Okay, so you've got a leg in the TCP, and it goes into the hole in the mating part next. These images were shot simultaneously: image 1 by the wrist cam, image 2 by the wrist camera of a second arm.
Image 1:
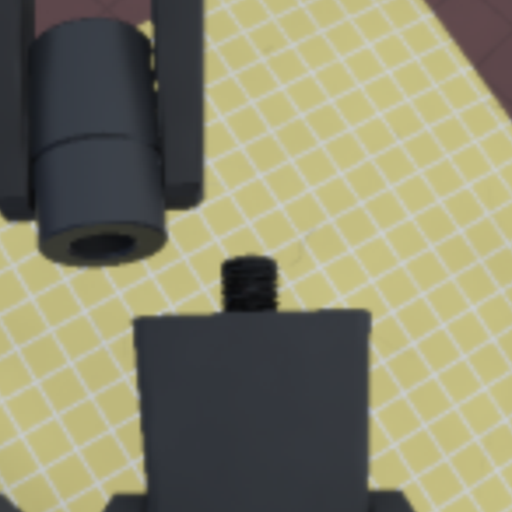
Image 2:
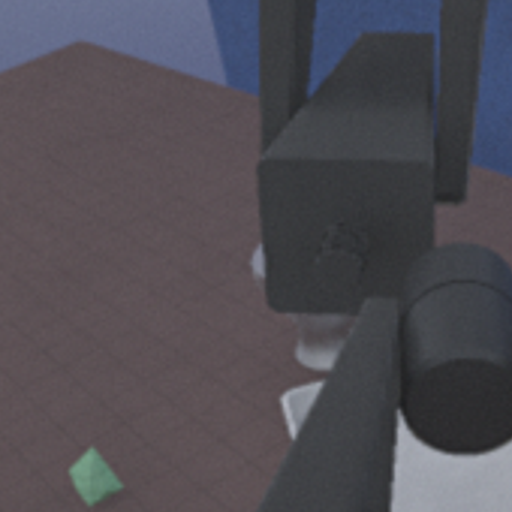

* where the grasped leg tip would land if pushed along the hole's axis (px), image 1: [245, 229]
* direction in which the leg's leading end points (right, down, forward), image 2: [-0.04, 0.39, -0.92]
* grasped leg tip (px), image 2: [337, 271]
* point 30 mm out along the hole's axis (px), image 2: [456, 208]
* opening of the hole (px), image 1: [103, 246]
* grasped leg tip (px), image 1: [249, 263]
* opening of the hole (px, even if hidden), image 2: [460, 291]
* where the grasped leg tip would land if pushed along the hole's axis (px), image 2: [335, 286]
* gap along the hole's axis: 4.9 mm
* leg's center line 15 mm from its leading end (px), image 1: [252, 372]
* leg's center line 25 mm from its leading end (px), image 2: [357, 204]
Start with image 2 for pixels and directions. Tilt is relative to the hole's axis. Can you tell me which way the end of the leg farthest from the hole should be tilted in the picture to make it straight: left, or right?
Left
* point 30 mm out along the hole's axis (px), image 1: [120, 464]
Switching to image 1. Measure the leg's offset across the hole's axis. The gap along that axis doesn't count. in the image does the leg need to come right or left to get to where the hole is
left
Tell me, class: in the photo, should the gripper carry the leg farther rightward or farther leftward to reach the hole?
It should carry it farther leftward.
